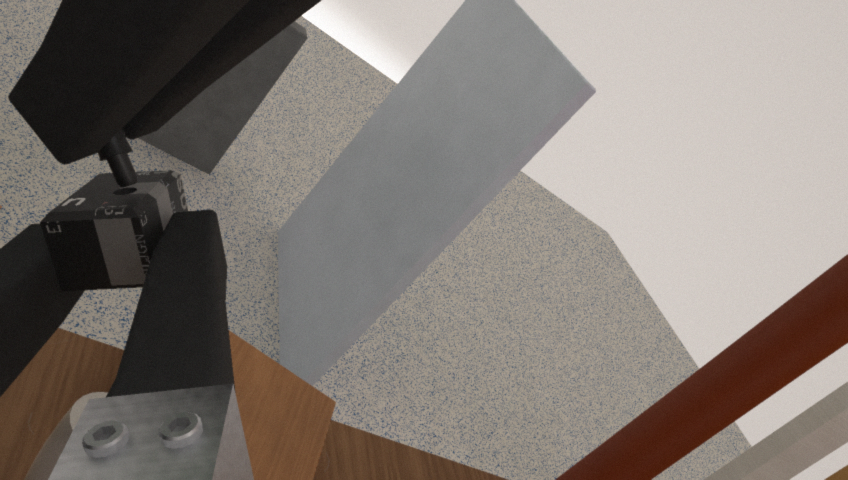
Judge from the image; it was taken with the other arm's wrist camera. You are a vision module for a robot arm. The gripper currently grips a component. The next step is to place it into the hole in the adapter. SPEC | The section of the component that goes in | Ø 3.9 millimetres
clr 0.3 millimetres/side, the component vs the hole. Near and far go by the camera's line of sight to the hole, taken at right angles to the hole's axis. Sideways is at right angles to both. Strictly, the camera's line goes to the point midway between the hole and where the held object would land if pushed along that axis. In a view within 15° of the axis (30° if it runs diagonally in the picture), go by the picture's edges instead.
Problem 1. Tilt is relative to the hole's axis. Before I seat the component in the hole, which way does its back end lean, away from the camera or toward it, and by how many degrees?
Away from the camera, by 19 degrees.

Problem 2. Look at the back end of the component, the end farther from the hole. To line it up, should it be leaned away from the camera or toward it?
Toward it

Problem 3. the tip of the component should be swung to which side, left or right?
left

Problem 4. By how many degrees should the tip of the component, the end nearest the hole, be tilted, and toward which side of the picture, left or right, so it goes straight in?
9° to the left

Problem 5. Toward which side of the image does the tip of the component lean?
Right

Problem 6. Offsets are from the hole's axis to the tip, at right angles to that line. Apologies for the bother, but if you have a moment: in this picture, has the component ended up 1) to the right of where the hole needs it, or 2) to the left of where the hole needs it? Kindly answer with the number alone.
1

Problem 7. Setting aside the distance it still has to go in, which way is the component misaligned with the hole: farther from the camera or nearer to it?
Nearer
